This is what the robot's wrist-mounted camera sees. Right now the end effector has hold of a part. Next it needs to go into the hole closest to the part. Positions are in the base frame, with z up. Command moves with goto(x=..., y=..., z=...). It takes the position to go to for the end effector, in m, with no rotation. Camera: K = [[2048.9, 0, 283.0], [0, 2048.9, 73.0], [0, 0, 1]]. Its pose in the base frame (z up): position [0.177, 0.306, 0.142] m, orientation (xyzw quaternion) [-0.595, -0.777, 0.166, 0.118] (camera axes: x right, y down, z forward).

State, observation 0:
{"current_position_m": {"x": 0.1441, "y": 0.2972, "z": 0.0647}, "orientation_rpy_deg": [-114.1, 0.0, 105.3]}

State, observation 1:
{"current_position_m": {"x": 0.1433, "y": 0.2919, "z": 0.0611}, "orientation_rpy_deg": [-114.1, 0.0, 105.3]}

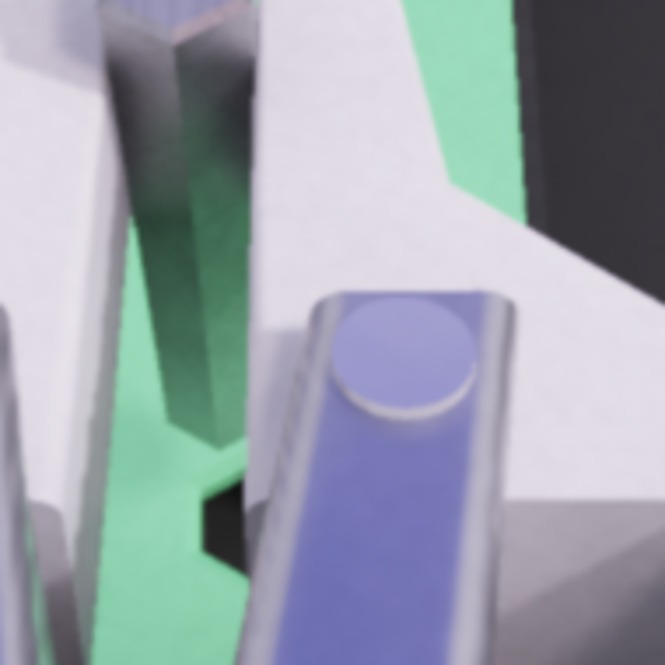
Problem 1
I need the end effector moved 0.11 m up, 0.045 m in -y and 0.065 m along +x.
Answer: goto(x=0.2083, y=0.2469, z=0.1711)
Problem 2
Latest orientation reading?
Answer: [-114.1, 0.0, 105.3]
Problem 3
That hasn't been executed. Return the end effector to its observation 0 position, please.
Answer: goto(x=0.1441, y=0.2972, z=0.0647)
